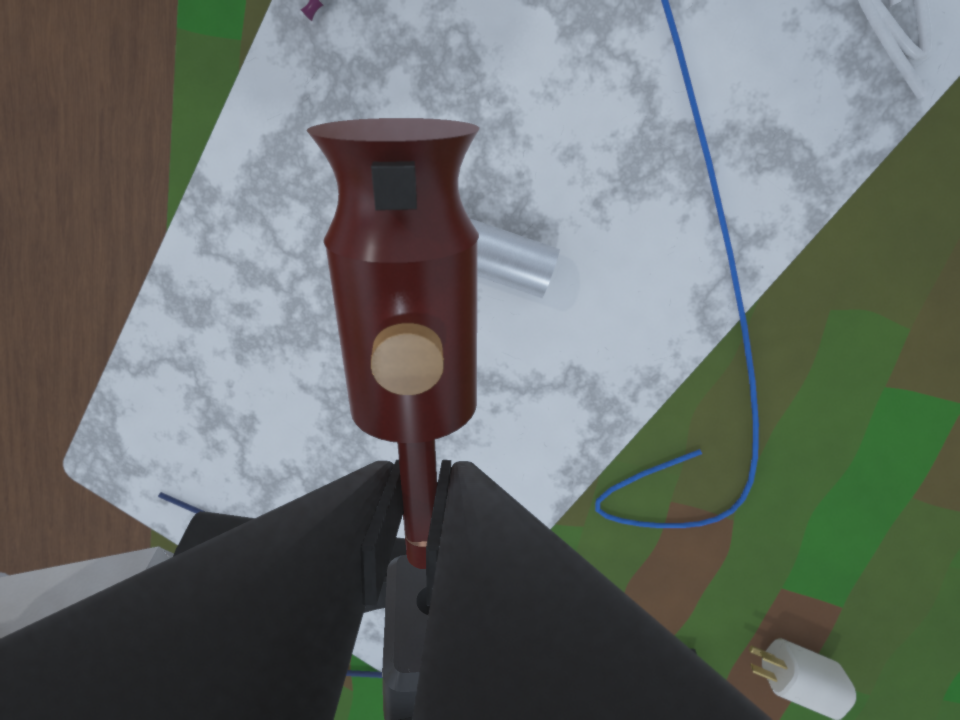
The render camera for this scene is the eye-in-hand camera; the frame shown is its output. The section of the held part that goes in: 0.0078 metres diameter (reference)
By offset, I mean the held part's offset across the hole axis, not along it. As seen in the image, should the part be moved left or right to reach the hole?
Right

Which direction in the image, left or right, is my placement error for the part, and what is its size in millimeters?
Left, 2 mm

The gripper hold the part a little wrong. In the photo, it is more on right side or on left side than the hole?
Left side

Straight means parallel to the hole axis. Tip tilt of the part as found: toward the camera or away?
As found, the tip is tilted 4° away from the camera.

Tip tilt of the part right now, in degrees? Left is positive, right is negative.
-4°

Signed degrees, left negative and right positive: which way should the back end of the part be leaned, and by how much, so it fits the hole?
+4°
